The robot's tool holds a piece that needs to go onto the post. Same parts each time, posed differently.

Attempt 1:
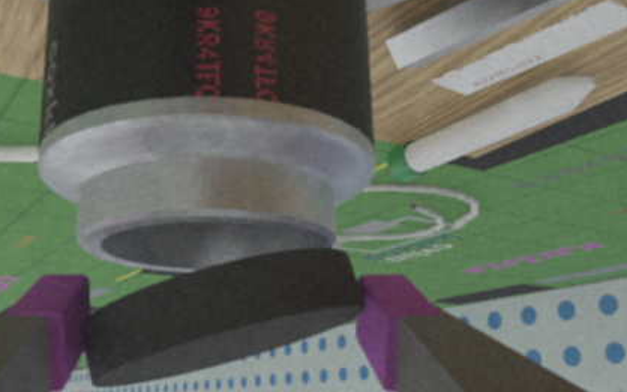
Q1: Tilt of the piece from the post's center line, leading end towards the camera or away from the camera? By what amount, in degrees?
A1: Away, 2°

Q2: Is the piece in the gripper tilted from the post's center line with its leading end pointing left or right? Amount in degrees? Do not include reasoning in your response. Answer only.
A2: Left, 15°

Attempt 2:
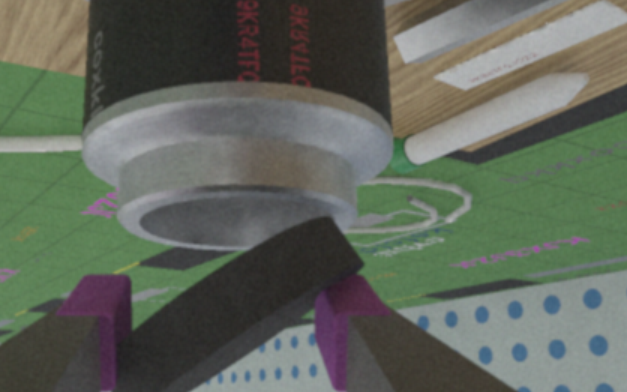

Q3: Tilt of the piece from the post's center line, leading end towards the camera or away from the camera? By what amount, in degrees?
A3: Away, 1°

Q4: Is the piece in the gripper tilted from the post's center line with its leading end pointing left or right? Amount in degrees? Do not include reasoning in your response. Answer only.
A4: Left, 33°
